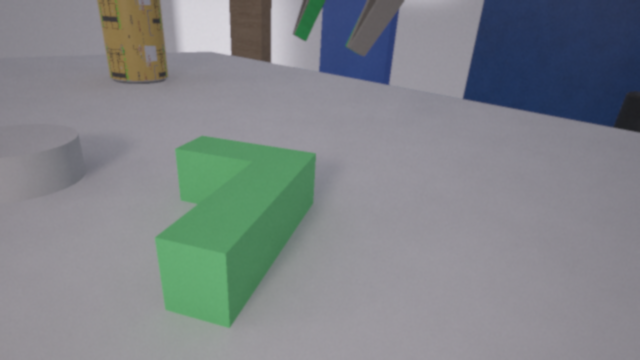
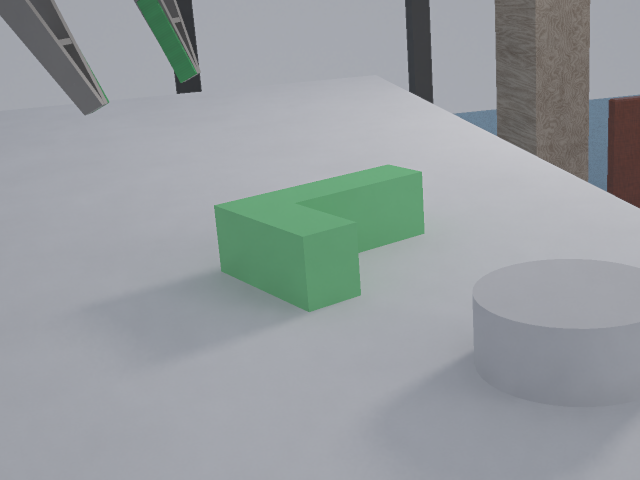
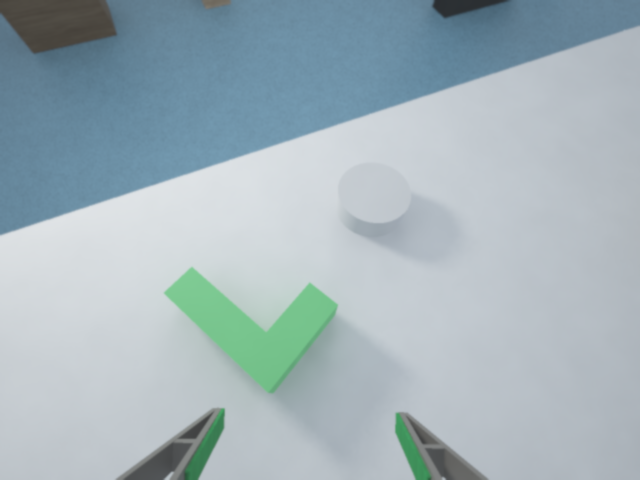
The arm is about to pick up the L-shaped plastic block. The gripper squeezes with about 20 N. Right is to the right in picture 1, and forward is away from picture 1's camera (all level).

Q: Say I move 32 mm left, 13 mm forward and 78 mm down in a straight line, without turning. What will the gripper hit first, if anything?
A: The L-shaped plastic block
